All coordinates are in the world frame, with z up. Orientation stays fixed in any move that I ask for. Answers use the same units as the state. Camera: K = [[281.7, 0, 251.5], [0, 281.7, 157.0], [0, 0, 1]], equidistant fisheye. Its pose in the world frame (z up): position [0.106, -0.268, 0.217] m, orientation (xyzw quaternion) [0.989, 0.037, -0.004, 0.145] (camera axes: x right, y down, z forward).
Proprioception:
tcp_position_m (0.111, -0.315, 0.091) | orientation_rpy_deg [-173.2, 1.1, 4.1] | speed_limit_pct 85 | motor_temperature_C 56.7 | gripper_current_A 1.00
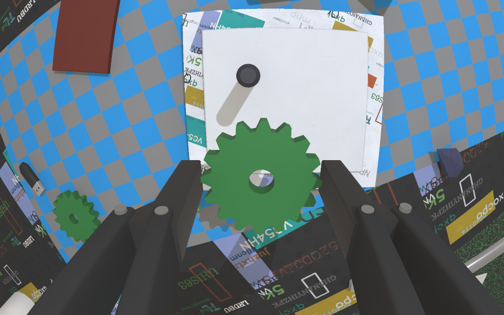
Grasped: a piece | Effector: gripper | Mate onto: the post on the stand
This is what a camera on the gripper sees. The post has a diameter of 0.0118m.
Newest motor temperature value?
56.7 C
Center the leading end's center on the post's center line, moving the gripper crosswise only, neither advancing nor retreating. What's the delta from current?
(-0.010, 0.048, 0.000)
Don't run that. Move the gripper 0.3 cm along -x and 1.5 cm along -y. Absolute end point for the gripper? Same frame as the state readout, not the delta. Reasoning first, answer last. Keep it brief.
Now at (0.111, -0.315, 0.091)
Move by (-0.003, -0.015, 0.000)
x: 0.111 - 0.003 = 0.108
y: -0.315 - 0.015 = -0.330
z: 0.091 + 0.000 = 0.091
=> (0.108, -0.330, 0.091)
